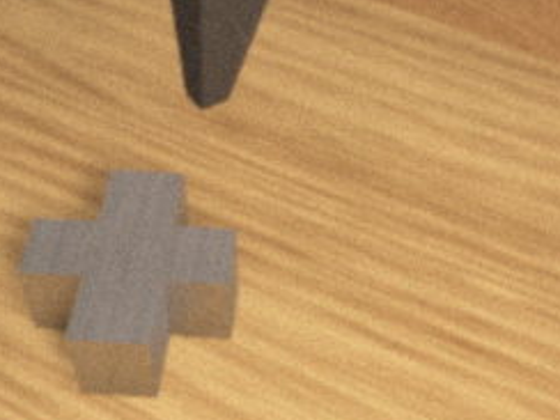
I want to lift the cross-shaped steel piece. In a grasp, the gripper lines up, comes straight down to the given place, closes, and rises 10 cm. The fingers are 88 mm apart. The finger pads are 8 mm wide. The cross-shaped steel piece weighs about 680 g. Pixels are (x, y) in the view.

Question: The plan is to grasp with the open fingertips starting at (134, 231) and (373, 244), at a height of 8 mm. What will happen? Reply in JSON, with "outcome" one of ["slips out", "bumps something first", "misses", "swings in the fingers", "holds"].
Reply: {"outcome": "bumps something first"}
